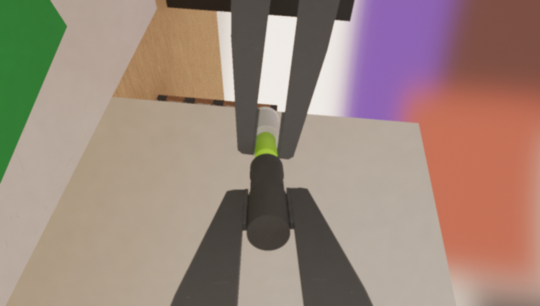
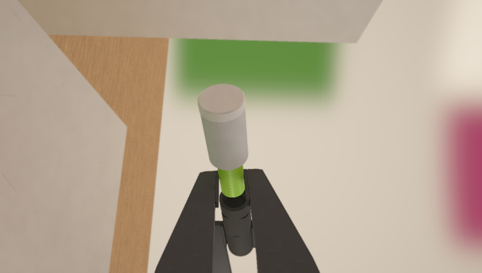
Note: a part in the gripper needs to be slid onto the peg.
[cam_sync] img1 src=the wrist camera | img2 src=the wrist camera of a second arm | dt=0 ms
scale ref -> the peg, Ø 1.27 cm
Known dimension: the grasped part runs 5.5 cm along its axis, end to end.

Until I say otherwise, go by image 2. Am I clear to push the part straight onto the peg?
Yes. It's lined up and straight, so guide it straight on.
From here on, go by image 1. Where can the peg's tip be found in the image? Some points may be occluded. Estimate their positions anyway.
(266, 160)
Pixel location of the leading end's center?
(266, 168)
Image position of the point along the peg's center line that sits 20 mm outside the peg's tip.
(266, 179)
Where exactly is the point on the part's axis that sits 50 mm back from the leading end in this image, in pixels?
(268, 225)
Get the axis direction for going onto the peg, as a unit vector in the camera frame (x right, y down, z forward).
[-0.02, -0.43, 0.90]
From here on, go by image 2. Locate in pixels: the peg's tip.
(233, 189)
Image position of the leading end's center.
(234, 197)
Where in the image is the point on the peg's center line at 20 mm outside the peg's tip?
(235, 209)
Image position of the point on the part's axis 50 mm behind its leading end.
(240, 240)
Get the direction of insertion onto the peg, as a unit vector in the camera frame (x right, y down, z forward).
[-0.06, -0.69, -0.72]
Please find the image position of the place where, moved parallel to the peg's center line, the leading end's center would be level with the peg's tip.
(233, 189)
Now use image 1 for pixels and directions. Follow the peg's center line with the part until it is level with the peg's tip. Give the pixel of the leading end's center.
(266, 161)
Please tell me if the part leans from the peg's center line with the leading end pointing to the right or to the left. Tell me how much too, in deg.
0 deg
